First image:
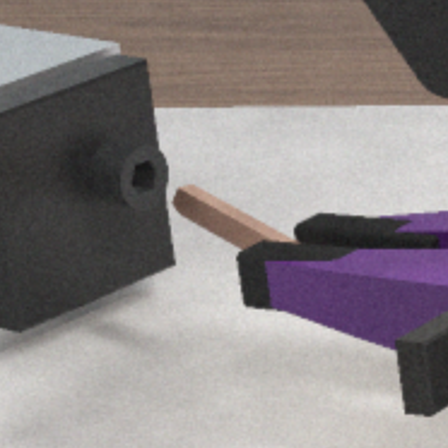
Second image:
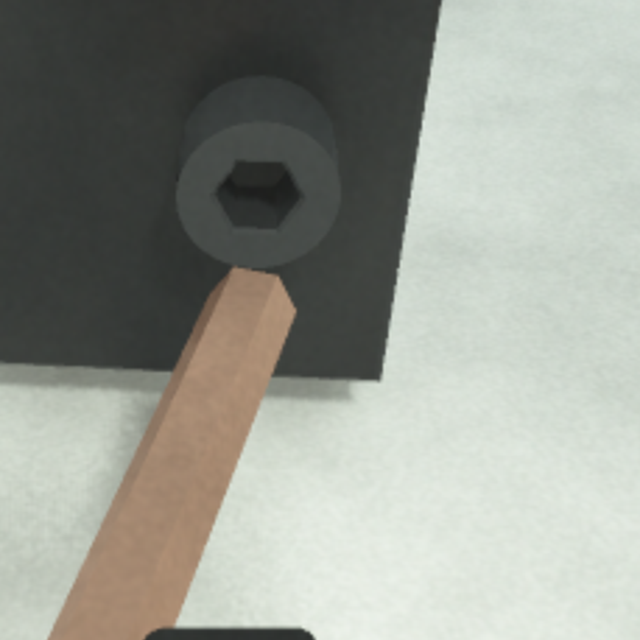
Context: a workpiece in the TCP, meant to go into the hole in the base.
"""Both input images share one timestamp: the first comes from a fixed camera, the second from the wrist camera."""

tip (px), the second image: [254, 299]
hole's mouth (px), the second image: [257, 197]
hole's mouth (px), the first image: [144, 177]

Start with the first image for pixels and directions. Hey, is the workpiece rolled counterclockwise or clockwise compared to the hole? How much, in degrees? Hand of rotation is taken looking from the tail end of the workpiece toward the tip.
clockwise, 1 degree
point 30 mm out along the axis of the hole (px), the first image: [258, 199]
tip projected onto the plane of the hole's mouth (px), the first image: [146, 191]
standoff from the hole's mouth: 10.5 mm
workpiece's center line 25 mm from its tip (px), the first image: [255, 238]
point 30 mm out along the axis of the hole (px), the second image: [261, 439]

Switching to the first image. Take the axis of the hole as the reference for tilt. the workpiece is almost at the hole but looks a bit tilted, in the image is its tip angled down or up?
its tip is angled up.

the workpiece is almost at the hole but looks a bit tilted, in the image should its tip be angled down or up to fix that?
its tip should be angled down.

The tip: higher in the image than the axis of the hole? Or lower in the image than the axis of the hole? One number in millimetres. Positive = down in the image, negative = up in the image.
2.4

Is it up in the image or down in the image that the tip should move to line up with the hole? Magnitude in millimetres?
up, 2.4 mm
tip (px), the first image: [184, 198]
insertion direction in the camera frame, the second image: [0.11, -0.61, 0.79]

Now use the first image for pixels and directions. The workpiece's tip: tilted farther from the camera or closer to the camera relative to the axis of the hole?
farther

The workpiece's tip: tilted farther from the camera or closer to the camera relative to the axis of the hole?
farther

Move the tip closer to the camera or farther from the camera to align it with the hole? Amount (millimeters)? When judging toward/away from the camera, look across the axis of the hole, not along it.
closer, 1.0 mm

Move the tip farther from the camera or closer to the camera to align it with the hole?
closer
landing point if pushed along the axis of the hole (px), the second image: [253, 227]
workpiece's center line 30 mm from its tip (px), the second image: [120, 611]
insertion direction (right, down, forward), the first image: [-0.77, -0.19, 0.60]
